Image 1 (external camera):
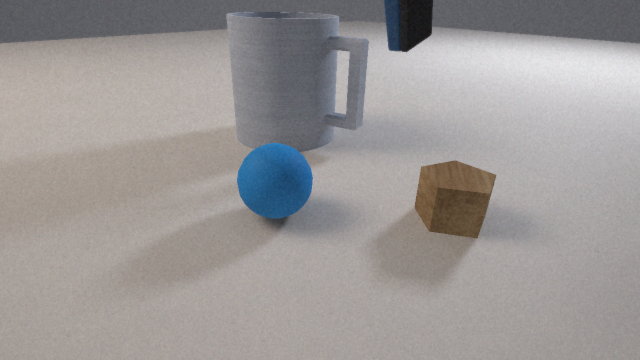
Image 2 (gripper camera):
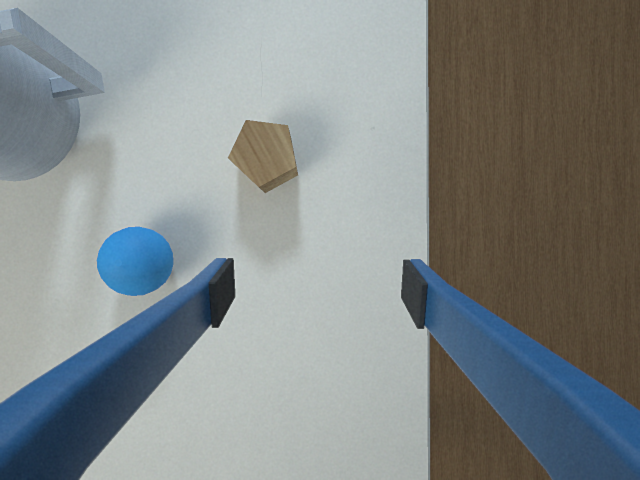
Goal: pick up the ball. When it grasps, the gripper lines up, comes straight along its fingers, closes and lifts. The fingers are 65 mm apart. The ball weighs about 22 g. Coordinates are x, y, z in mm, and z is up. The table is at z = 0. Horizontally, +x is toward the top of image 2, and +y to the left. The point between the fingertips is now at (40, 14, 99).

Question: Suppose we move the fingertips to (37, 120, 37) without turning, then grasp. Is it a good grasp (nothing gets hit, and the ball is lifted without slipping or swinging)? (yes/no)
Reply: no

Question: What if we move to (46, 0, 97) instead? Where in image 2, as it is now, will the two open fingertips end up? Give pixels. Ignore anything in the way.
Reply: (270, 259) and (434, 260)

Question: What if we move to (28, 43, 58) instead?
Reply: (195, 292) and (325, 293)

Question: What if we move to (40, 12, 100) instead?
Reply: (239, 277) and (406, 278)

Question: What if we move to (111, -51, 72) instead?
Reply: (388, 119) and (528, 120)

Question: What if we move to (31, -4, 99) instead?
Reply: (281, 298) and (448, 299)

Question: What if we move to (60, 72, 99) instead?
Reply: (86, 224) and (253, 225)

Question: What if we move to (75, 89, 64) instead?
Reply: (95, 197) and (229, 198)

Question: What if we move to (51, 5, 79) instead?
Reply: (264, 247) and (411, 248)
